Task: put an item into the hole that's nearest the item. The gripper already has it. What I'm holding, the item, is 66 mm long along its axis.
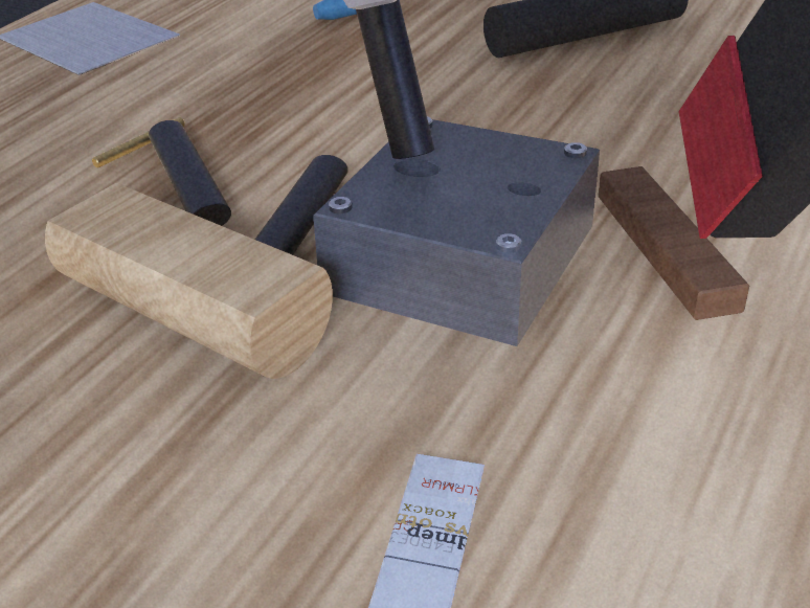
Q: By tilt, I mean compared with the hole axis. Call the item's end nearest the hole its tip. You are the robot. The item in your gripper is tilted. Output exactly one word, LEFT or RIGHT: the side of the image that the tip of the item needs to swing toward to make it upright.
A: LEFT

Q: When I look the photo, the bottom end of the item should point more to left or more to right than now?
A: left

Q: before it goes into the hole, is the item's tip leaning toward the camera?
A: yes

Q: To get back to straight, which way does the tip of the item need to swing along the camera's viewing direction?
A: Away from the camera

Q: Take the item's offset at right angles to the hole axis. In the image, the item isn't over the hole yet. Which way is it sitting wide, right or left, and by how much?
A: Left, 1 mm

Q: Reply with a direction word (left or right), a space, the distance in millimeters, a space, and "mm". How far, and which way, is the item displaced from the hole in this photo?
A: left 1 mm

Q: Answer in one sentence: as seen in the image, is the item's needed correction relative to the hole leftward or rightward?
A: Its needed correction is rightward.
